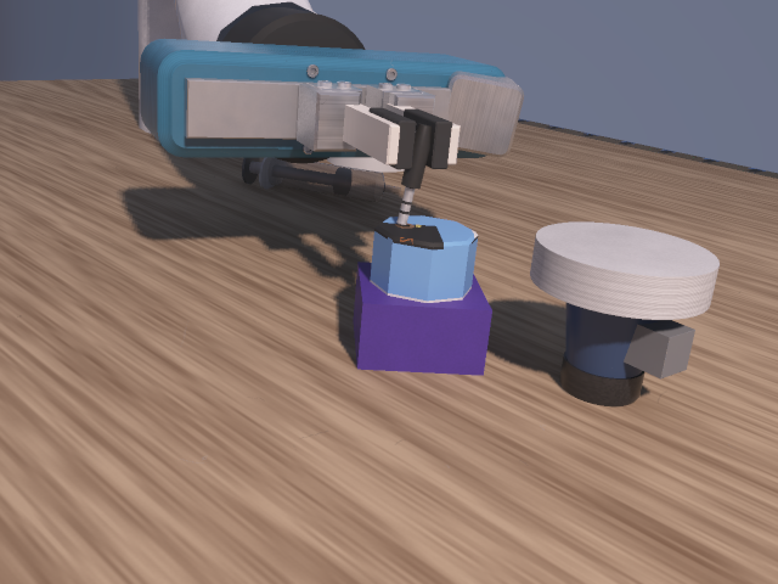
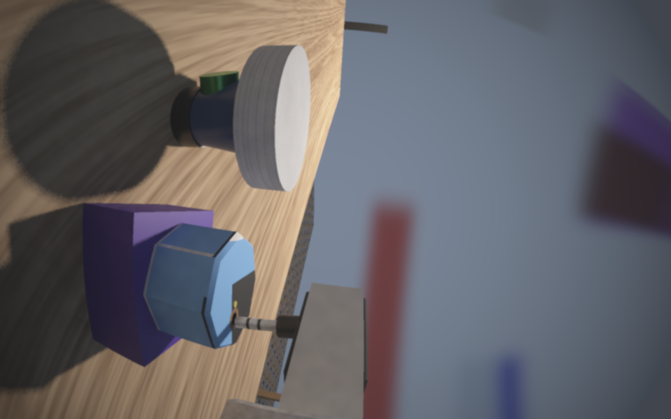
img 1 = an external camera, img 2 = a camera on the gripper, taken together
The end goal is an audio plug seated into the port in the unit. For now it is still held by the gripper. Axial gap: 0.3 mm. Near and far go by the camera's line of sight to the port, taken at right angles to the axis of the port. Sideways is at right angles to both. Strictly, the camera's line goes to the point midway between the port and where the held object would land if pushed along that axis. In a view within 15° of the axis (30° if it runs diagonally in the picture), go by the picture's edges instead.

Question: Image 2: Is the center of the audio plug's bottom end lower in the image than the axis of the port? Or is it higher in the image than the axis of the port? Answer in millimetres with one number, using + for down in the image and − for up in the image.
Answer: 0.9
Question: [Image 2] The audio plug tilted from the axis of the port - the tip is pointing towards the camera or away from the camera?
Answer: away
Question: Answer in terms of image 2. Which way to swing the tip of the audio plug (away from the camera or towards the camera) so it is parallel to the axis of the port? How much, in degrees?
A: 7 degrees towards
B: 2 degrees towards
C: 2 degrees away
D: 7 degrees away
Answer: A
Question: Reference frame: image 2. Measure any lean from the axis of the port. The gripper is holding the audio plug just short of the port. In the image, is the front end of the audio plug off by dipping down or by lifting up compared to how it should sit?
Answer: down
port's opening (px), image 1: [404, 225]
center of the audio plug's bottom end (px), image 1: [401, 224]
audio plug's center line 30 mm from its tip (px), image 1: [421, 140]
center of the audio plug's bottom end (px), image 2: [235, 321]
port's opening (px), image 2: [234, 318]
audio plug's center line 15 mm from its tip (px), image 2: [282, 326]
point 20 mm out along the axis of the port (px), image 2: [299, 331]
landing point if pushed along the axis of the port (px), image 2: [234, 321]
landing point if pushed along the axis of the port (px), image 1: [401, 225]
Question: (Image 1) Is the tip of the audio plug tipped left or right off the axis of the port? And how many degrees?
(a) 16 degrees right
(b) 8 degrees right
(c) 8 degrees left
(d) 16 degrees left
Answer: c
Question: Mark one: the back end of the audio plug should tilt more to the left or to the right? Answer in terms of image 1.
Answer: left
